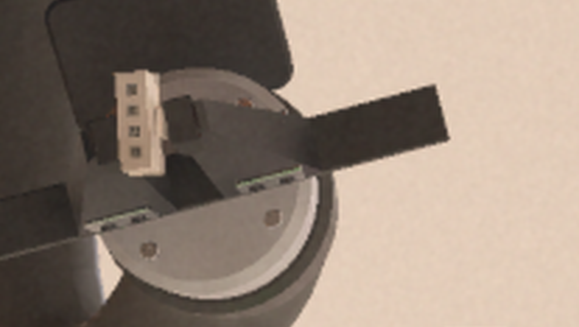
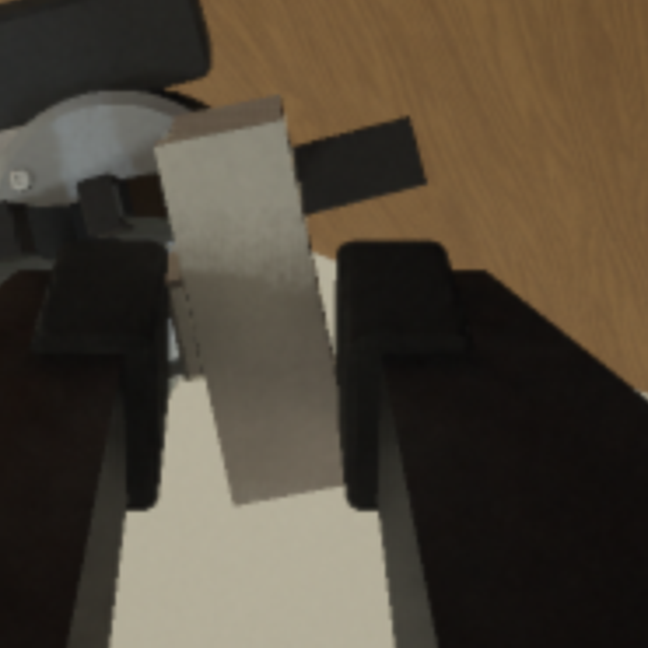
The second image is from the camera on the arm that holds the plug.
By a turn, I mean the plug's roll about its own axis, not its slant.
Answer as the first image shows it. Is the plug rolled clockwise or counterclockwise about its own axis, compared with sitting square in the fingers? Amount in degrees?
clockwise, 12 degrees
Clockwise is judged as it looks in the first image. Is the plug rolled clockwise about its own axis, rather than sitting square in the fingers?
yes
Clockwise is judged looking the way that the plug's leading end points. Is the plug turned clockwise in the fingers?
no
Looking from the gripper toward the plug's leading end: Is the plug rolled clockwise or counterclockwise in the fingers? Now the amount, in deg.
counterclockwise, 12 degrees
